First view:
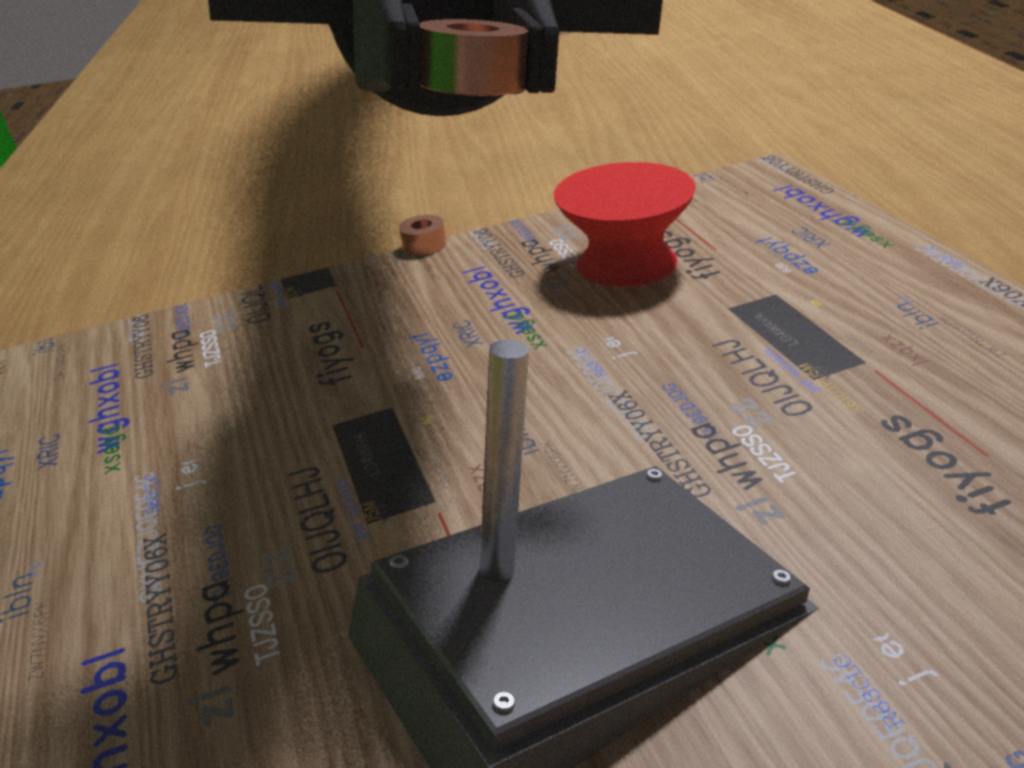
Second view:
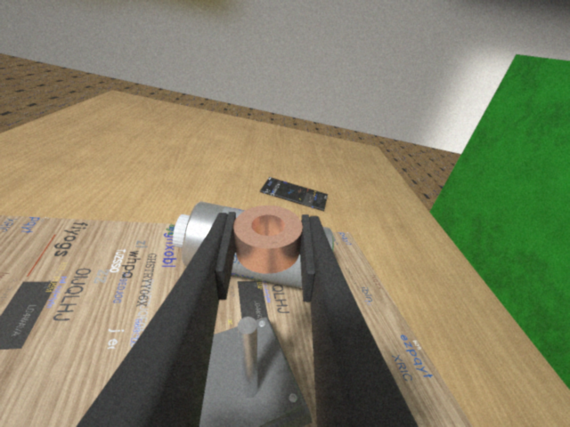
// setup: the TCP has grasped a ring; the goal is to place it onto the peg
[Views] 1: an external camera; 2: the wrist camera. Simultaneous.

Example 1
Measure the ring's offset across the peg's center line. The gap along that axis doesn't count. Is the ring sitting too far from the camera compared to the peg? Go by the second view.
No
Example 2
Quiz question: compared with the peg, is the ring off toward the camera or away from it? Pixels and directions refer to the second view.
Toward it
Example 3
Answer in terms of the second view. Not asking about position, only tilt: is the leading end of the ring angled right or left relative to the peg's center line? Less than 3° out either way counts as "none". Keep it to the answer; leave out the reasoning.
none
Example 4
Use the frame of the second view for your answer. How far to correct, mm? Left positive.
9 mm
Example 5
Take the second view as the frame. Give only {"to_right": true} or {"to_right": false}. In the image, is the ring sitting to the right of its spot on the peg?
{"to_right": true}
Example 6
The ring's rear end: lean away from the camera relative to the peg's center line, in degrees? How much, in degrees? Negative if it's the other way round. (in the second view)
-1
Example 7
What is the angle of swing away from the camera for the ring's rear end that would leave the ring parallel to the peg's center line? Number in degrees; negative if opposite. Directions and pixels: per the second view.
1
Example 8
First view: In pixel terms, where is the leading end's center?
x=471, y=84
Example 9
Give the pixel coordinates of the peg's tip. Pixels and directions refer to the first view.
x=509, y=348
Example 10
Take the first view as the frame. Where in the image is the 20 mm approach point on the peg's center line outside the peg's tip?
x=513, y=266
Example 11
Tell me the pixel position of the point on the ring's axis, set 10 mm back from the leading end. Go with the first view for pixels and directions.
x=473, y=32
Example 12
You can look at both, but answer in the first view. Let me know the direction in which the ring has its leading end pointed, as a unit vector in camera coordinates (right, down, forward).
[-0.05, 0.88, 0.48]
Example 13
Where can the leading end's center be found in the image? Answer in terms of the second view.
x=267, y=250
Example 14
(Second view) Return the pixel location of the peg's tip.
x=247, y=325
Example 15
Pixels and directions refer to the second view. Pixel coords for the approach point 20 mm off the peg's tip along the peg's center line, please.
x=246, y=297
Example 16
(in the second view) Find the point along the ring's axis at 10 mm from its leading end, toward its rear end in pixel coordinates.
x=268, y=227
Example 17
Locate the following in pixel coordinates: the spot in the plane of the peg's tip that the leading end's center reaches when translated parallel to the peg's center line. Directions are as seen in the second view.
x=266, y=342
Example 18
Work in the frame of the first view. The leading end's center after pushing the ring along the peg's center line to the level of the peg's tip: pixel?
x=464, y=333
